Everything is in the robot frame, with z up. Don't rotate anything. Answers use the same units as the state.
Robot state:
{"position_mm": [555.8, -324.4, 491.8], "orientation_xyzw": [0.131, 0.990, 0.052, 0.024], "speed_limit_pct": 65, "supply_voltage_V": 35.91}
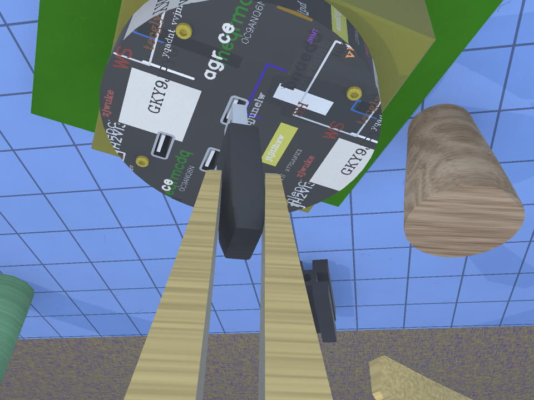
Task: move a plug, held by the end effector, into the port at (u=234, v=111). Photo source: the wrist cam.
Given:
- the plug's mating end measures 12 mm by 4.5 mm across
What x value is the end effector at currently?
555.8
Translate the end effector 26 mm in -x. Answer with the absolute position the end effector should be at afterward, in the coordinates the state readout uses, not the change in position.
[529.8, -324.4, 491.8]
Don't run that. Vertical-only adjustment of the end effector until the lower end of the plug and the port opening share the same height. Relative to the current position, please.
[0.0, 0.0, -20.4]
